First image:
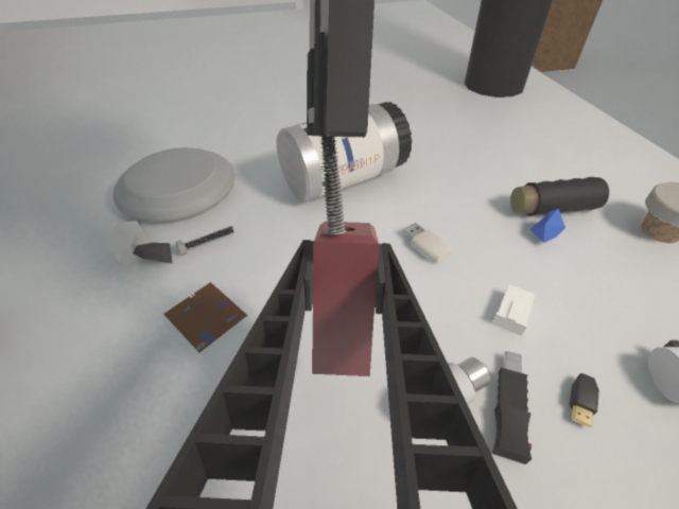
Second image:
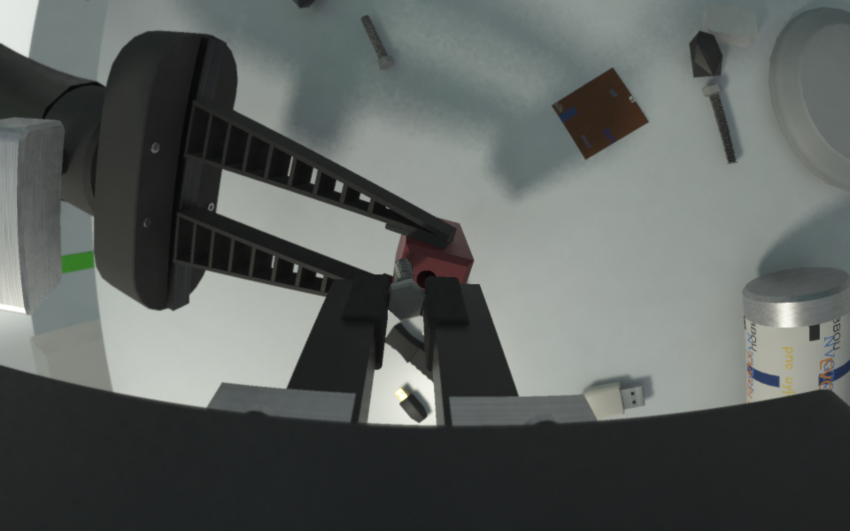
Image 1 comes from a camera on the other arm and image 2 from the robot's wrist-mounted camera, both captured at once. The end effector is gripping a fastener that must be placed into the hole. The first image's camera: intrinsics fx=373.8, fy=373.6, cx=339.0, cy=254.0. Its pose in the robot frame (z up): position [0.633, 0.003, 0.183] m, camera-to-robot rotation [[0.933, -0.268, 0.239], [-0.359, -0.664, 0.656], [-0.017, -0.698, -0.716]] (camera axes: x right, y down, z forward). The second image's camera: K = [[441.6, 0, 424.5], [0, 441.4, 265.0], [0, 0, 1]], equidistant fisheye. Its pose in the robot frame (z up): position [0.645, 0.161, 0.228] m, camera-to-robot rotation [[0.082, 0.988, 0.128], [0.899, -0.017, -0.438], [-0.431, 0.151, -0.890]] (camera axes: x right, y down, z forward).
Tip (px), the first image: (336, 232)
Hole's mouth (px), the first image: (345, 229)
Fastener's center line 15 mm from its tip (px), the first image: (332, 187)
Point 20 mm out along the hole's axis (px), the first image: (347, 171)
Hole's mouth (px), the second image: (426, 279)
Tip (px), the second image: (403, 266)
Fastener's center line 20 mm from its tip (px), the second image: (404, 282)
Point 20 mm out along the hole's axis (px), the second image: (428, 304)
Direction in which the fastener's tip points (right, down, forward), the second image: [-0.07, -0.23, 0.97]
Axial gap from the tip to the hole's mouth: 0.07 cm
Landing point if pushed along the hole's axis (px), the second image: (403, 265)
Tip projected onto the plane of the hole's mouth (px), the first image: (336, 234)
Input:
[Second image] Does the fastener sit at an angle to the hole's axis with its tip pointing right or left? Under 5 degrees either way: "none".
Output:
none
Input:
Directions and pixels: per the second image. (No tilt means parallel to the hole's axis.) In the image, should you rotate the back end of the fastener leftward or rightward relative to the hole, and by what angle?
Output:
Leftward, 3°
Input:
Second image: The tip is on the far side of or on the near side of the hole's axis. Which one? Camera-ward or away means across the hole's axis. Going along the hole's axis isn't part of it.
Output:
Near side
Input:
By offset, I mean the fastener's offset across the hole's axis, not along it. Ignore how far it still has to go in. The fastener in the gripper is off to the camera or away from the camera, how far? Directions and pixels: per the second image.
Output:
To the camera, 5.1 mm.
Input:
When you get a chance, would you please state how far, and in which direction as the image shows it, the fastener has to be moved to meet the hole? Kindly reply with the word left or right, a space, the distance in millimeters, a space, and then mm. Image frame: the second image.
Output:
right 7.9 mm
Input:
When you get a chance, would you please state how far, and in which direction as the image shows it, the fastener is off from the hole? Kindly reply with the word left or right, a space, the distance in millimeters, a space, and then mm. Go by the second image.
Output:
left 7.9 mm
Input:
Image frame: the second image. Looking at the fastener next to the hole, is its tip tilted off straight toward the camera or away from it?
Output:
Its tip is tilted off away from the camera.
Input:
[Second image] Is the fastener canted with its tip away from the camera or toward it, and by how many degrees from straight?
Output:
Tip away from the camera, 7°
